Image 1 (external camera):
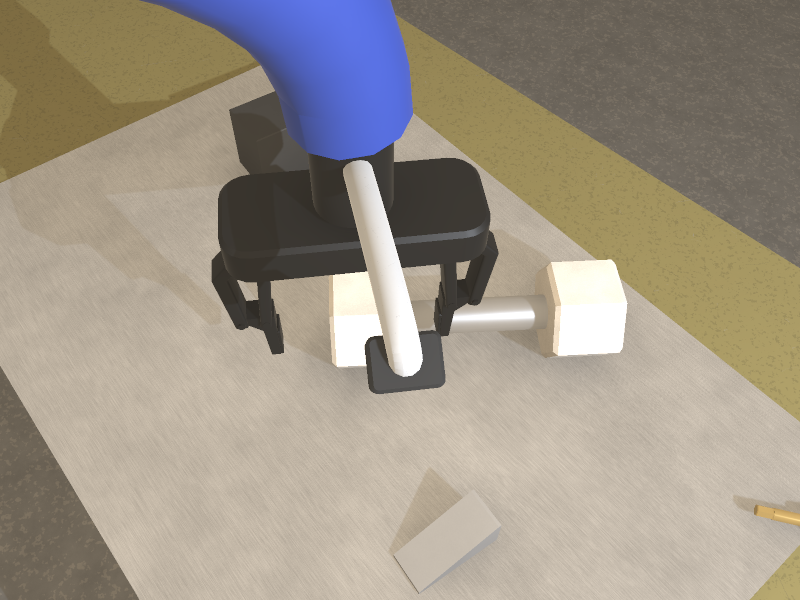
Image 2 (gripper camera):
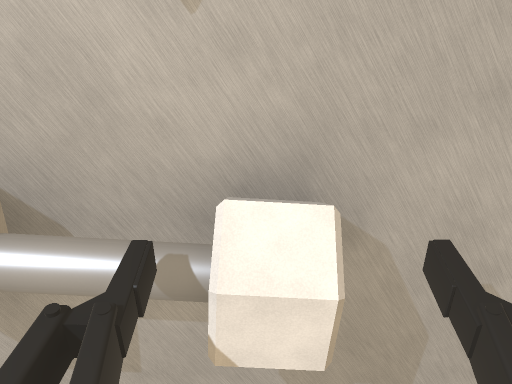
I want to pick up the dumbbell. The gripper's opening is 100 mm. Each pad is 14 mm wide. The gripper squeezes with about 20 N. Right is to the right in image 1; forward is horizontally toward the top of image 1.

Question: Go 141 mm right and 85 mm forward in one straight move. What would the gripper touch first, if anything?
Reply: The dumbbell
